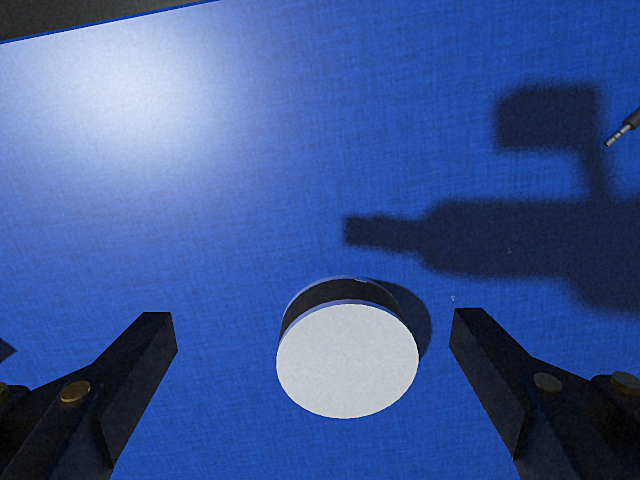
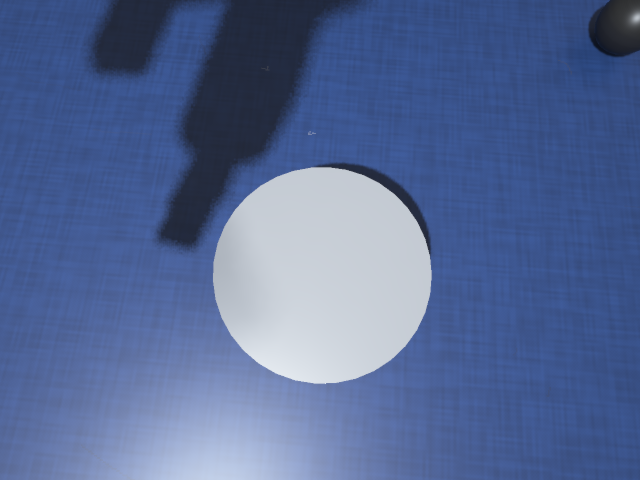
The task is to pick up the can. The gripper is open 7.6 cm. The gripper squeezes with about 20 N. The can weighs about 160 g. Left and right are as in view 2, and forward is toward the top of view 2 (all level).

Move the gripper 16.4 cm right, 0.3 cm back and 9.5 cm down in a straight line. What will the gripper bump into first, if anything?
Nothing
